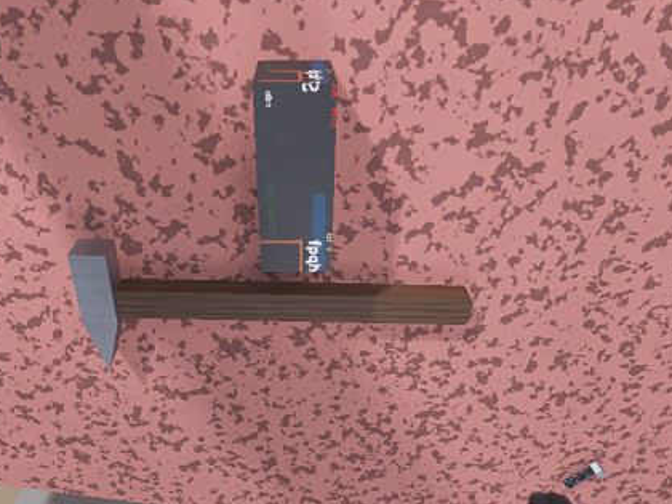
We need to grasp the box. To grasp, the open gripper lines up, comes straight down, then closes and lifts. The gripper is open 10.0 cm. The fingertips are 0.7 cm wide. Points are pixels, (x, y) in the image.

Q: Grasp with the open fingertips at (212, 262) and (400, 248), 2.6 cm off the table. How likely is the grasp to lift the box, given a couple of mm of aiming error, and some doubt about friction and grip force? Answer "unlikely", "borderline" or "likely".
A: borderline
